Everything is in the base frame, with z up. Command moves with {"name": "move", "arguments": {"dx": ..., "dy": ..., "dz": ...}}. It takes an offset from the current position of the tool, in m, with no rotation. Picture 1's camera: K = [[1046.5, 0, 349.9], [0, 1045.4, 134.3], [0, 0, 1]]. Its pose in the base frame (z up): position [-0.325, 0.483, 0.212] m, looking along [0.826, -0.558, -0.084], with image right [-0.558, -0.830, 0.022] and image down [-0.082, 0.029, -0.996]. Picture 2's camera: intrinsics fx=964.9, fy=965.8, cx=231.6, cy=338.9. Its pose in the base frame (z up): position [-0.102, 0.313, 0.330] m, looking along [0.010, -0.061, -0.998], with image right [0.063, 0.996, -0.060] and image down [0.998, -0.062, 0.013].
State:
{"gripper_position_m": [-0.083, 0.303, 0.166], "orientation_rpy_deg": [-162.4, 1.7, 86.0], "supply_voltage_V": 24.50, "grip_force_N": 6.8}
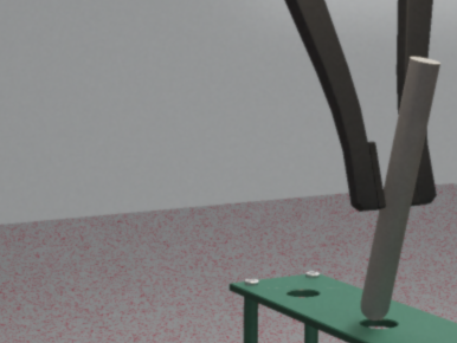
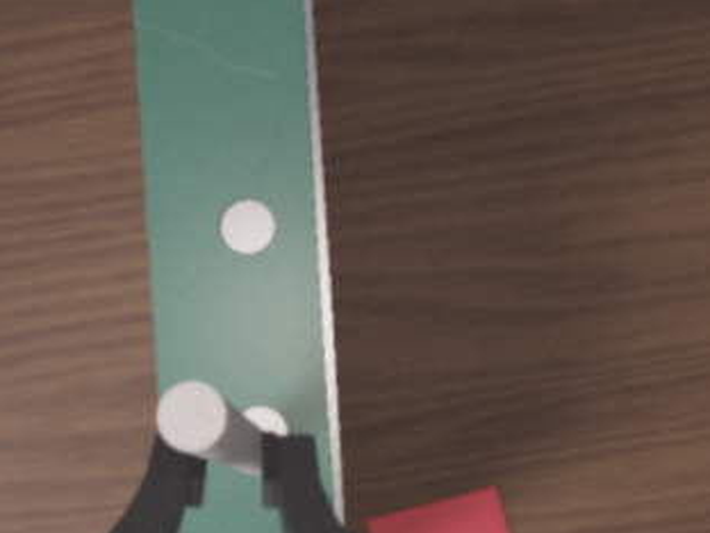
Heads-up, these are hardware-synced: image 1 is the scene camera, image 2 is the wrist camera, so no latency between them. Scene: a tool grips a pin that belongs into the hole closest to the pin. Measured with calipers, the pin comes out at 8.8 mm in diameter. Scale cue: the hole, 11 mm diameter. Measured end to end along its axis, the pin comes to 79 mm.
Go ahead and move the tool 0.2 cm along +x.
{"name": "move", "arguments": {"dx": 0.002, "dy": 0.000, "dz": 0.000}}
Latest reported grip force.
6.8 N
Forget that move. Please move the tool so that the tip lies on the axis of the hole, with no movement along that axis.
{"name": "move", "arguments": {"dx": -0.004, "dy": 0.000, "dz": 0.000}}
